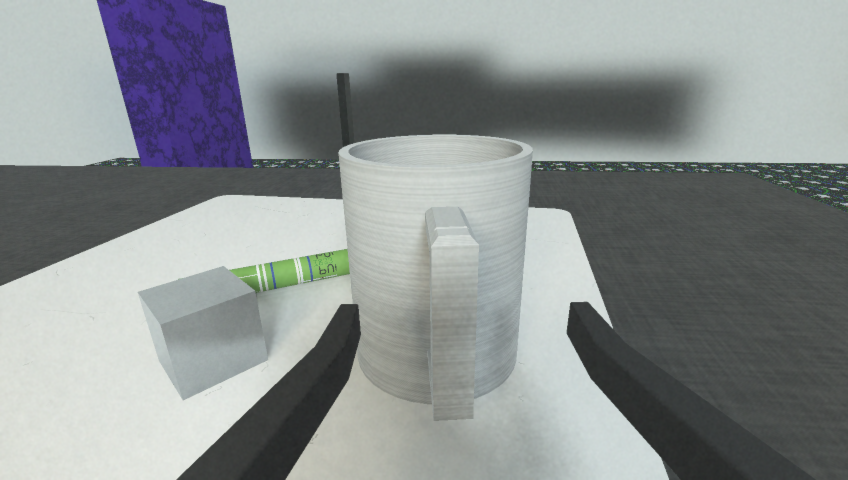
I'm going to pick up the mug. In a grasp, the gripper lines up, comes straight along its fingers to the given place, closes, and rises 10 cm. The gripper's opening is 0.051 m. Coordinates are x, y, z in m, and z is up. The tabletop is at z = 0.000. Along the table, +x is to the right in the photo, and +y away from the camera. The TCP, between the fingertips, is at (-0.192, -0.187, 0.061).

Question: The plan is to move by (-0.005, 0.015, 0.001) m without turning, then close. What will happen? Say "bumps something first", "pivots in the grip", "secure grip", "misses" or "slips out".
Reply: secure grip
